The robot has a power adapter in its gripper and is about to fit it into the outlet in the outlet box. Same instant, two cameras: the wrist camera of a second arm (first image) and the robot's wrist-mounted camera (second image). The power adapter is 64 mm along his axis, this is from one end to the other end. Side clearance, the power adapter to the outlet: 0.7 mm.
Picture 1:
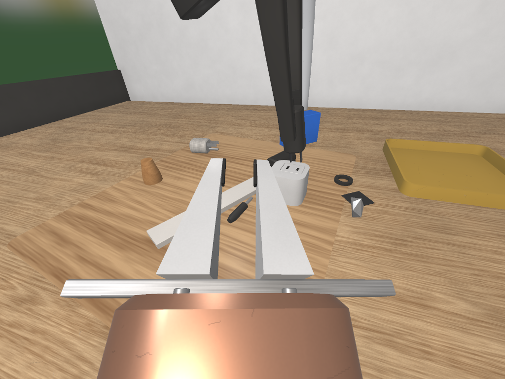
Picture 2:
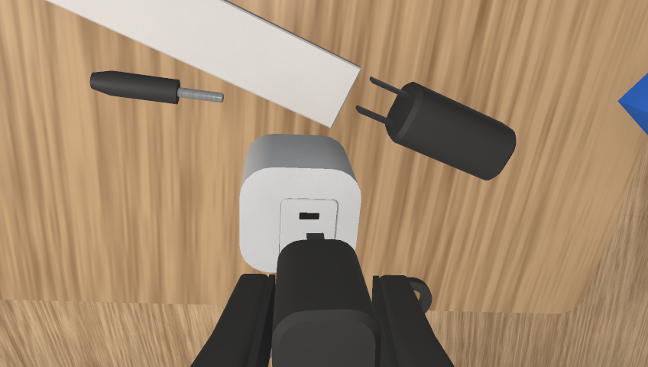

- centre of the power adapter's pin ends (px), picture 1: (296, 161)
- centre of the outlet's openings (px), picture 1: (292, 168)
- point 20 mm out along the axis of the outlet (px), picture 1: (293, 153)
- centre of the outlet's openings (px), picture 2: (308, 230)
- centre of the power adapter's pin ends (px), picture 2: (315, 250)
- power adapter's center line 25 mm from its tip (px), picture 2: (318, 281)
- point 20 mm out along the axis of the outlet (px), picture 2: (312, 259)
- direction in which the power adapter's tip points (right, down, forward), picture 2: [-0.06, -0.27, 0.96]
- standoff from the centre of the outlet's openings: 9 mm
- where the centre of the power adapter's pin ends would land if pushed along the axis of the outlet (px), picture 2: (313, 238)
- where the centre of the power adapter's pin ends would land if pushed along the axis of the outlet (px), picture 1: (295, 168)
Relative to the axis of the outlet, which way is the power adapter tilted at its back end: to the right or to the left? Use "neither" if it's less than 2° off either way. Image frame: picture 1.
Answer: left
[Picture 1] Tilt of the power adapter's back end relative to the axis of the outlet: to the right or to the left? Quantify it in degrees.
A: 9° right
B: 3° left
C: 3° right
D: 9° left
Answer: D
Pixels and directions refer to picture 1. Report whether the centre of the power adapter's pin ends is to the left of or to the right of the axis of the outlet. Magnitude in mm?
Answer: 4 mm right
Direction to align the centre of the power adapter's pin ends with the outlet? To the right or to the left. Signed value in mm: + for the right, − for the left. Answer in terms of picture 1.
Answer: -4
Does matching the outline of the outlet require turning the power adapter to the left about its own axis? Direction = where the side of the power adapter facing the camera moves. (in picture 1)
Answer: yes
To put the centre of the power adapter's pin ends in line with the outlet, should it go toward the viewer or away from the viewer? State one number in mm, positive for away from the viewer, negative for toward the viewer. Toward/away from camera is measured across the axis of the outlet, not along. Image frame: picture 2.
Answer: -4
